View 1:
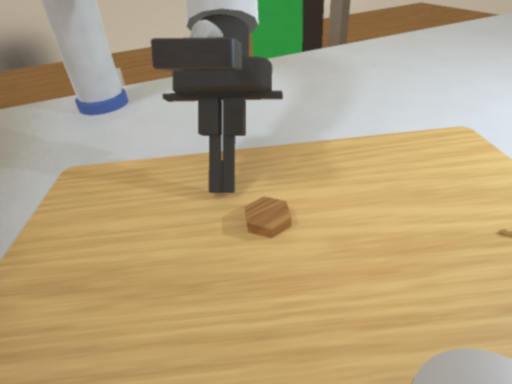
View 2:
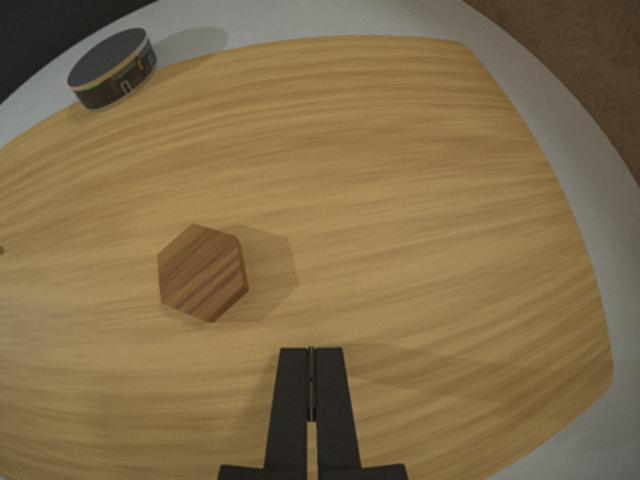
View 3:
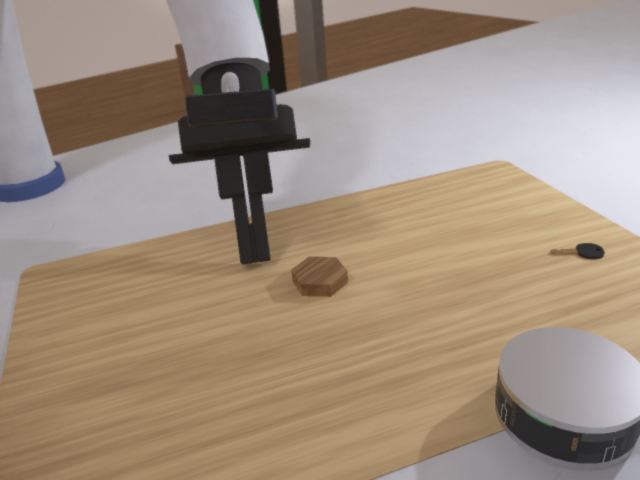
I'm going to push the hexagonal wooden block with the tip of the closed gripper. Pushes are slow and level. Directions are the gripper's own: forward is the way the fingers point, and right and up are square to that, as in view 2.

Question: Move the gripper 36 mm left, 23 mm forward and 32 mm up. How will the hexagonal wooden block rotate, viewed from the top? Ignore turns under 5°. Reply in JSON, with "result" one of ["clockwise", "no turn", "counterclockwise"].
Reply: {"result": "counterclockwise"}
